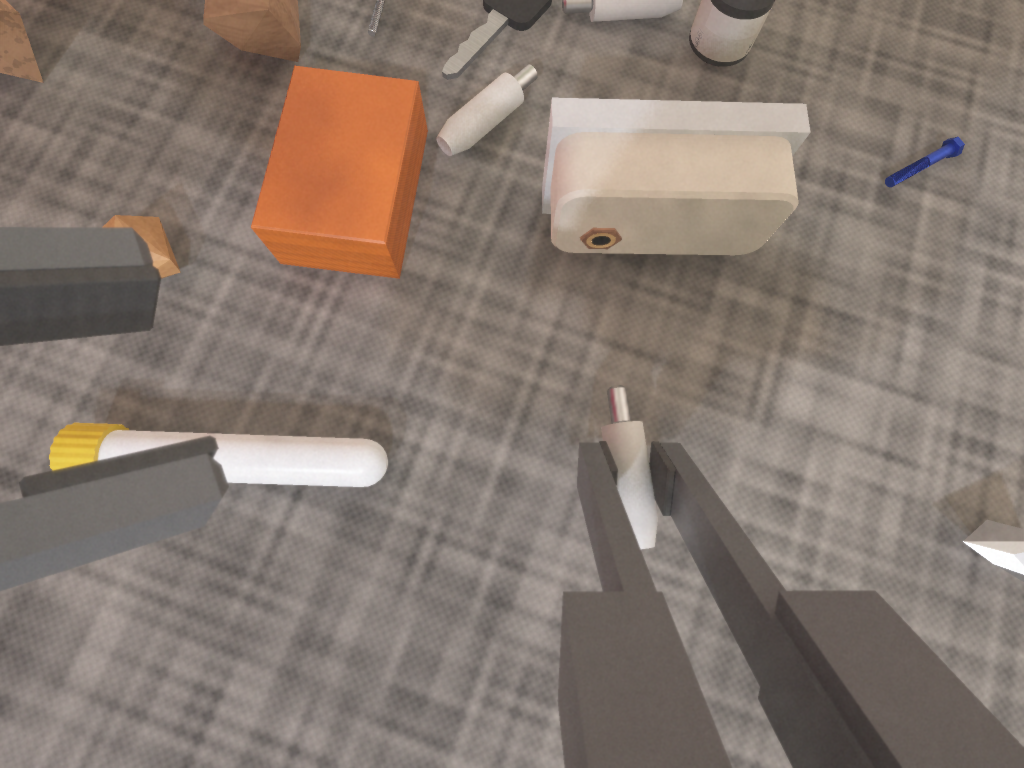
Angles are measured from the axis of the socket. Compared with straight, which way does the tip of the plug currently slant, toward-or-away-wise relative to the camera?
Toward the camera
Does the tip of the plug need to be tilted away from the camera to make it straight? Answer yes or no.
yes
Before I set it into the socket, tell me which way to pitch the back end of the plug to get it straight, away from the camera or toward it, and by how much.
Toward the camera by 3°
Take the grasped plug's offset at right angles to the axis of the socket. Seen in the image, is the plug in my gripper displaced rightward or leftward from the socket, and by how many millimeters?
Rightward, 3 mm
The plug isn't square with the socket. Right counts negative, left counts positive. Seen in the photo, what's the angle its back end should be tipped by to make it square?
6°
